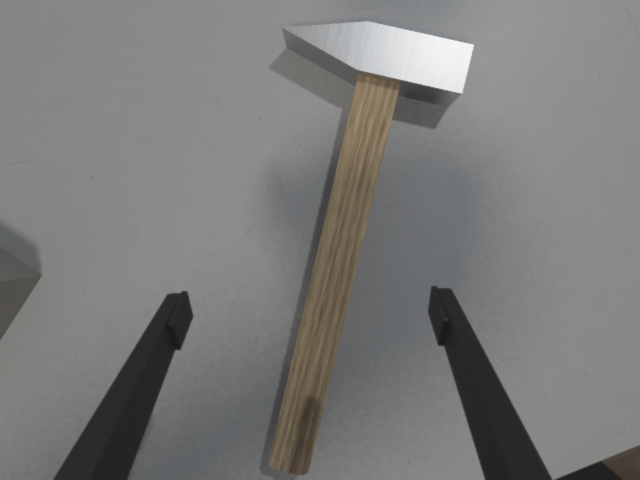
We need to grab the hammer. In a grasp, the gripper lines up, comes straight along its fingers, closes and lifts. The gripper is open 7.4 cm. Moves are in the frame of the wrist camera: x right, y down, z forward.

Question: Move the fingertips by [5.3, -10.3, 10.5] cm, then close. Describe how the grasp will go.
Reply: It's held firmly, and lifts cleanly.
